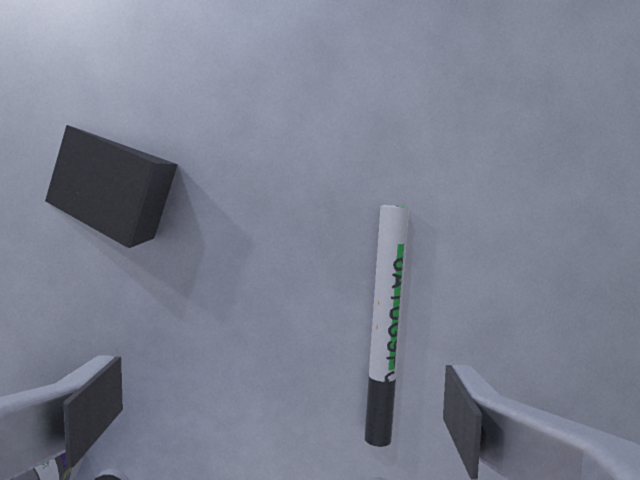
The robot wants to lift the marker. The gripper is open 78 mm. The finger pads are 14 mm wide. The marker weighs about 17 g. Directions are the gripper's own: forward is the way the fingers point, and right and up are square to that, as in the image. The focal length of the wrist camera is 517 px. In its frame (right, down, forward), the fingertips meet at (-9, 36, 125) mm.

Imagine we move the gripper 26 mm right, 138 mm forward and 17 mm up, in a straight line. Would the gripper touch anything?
No.

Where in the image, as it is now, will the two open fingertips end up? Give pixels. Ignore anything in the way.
(281, 239) and (436, 242)

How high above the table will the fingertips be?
42 mm

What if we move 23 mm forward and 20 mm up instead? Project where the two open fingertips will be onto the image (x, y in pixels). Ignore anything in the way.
(152, 283) and (429, 290)
